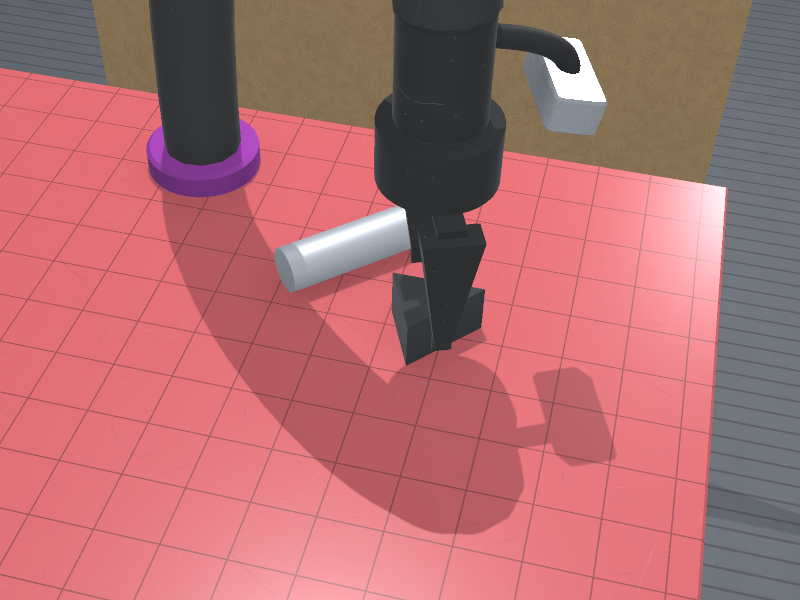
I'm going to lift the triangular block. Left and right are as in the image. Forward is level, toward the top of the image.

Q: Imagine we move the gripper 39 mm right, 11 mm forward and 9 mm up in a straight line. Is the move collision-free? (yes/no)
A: yes
